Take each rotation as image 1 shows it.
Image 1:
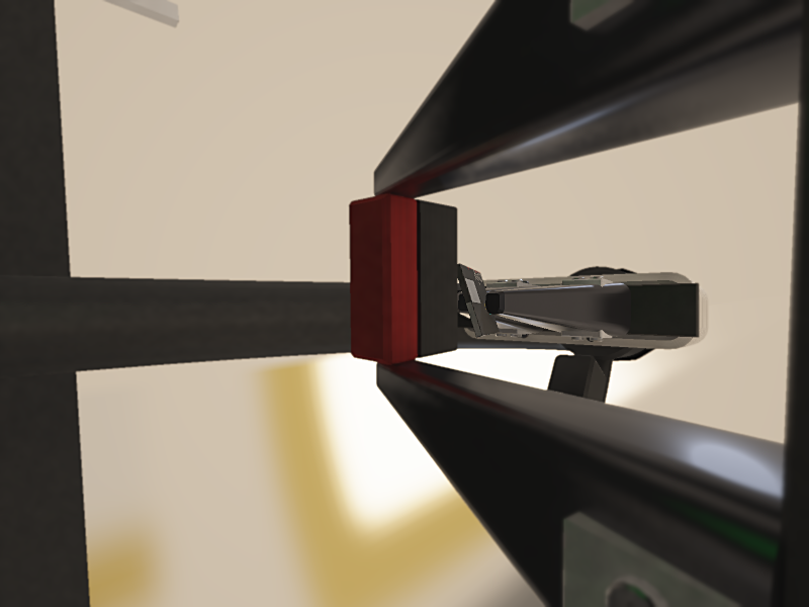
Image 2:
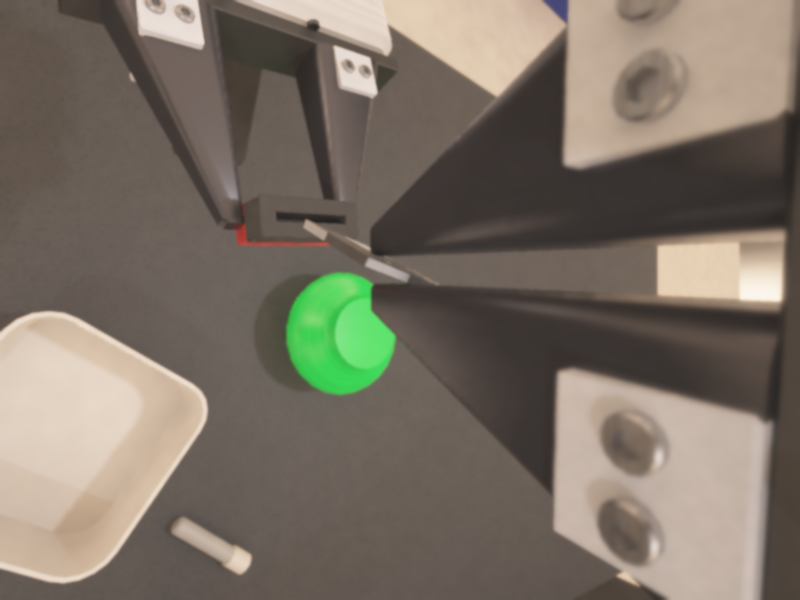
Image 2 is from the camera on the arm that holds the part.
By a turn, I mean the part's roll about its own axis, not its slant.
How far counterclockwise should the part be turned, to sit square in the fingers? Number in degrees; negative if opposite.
-18
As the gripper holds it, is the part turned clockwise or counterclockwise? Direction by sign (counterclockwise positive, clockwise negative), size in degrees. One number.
18
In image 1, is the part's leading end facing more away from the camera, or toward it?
Toward
